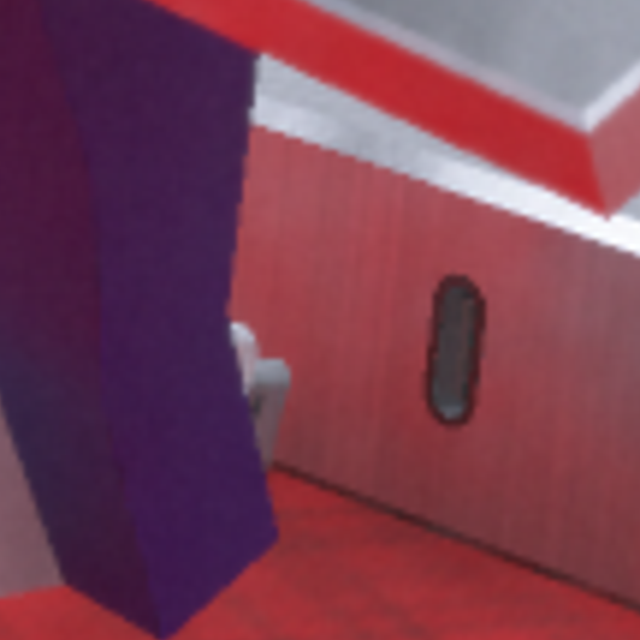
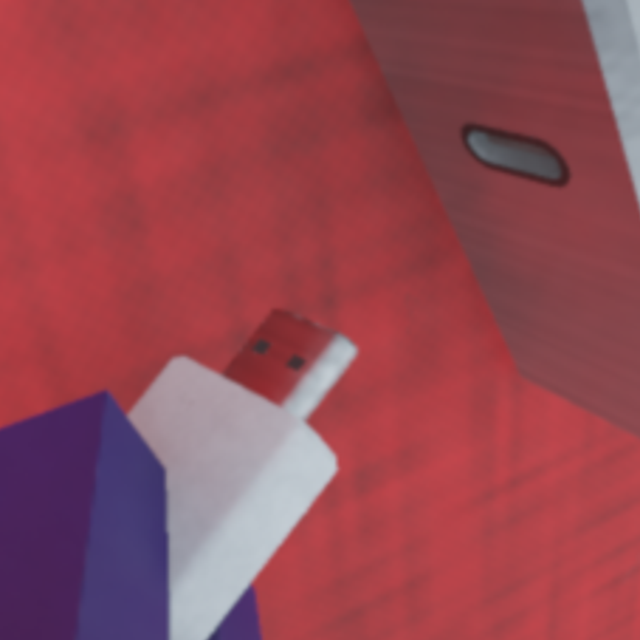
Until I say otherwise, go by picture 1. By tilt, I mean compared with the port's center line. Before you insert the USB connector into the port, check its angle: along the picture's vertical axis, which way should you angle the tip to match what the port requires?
Up

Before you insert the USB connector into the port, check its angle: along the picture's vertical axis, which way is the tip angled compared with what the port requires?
Down

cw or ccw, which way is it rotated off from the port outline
cw

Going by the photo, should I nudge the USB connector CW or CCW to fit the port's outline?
Nudge it 4.3° CCW.

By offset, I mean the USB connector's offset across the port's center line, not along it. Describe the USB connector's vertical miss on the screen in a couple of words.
Too far down

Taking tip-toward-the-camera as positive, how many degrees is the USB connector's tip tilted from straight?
-8.3 degrees
